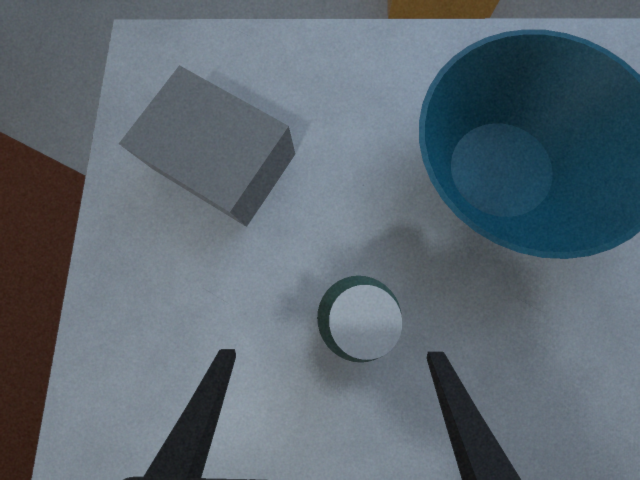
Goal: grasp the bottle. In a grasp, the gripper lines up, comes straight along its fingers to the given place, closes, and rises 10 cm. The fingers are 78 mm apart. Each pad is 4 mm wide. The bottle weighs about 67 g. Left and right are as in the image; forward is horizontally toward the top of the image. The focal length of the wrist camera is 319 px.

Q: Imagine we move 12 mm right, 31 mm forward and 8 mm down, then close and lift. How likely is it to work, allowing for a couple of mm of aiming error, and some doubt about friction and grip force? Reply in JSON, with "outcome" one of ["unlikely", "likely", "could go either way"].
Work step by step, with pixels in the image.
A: Open fingertips: [270, 278] and [444, 279]
Their height above the table: 72 mm
Way in: clear.
The fingers overlap it by 25 mm from their tips.
Width at the pads: 27 mm
Once gripped, the pads press on it head-on.
Weight: about 67 g
Center of mass: [355, 315]
The pads can hold that.
Answer: {"outcome": "likely"}

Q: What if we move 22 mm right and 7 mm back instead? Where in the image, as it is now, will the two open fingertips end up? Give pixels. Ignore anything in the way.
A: [287, 371] and [483, 374]

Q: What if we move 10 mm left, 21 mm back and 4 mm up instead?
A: [203, 409] and [406, 412]

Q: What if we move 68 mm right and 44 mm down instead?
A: [385, 340] and [532, 341]

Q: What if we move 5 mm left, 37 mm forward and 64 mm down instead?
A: [261, 274] and [385, 274]

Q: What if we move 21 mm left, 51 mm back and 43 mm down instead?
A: [215, 442] and [367, 445]

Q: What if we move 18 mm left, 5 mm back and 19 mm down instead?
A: [208, 357] and [376, 359]

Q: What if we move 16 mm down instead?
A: [245, 346] and [416, 348]

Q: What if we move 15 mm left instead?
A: [200, 351] and [390, 354]
